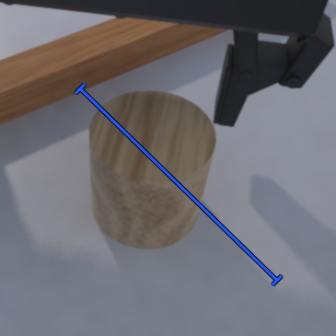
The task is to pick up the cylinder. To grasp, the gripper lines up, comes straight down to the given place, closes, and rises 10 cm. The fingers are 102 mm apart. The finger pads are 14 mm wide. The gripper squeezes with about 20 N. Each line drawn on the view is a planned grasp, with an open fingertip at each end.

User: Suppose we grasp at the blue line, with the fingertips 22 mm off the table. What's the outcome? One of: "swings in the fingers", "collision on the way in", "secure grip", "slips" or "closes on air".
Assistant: secure grip
